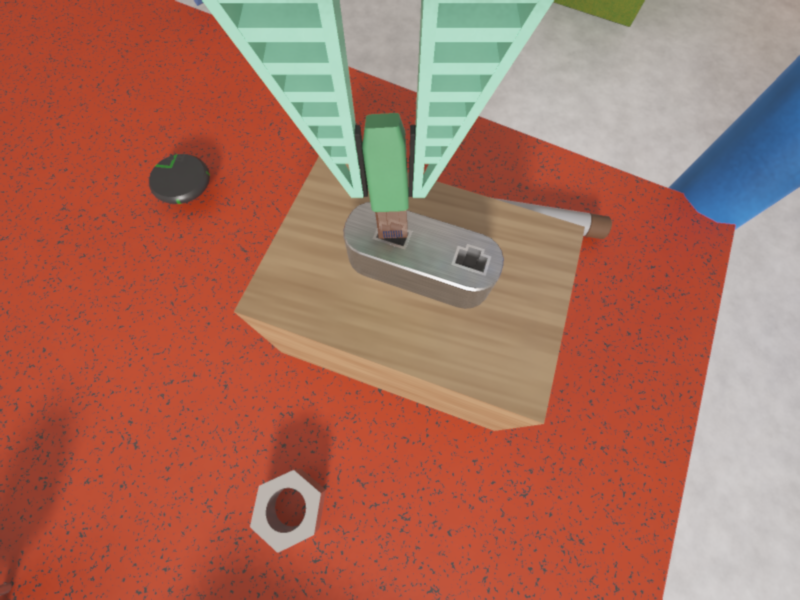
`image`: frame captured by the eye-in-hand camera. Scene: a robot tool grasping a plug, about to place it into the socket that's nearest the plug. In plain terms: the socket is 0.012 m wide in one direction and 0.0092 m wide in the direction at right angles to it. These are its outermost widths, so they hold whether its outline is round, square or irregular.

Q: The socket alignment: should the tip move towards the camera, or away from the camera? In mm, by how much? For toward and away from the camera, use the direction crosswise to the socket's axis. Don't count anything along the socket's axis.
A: 0.1 mm away
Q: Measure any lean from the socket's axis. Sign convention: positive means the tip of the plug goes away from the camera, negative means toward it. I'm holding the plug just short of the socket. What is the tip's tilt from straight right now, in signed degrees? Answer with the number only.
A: -18
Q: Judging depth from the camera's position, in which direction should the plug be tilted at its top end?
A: Toward the camera's position
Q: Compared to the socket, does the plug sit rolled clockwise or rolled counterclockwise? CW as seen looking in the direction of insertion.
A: Counterclockwise
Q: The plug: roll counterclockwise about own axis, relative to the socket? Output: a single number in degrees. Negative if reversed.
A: +19
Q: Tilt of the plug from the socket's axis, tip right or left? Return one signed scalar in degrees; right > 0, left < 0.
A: +5
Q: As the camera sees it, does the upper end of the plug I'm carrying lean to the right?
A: No
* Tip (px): (393, 232)
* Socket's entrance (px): (392, 235)
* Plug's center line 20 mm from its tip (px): (389, 191)
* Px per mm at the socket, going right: 2.4
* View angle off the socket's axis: 31°
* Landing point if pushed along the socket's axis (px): (393, 235)
